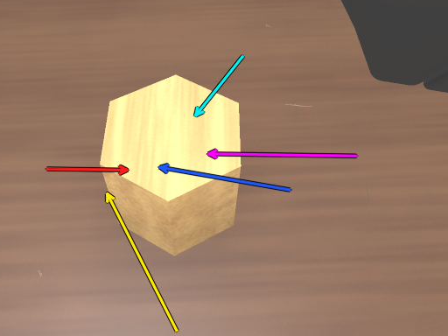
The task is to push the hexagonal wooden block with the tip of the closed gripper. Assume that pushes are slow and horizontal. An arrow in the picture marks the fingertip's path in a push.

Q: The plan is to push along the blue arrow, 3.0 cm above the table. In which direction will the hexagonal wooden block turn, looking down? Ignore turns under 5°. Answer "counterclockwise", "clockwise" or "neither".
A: clockwise
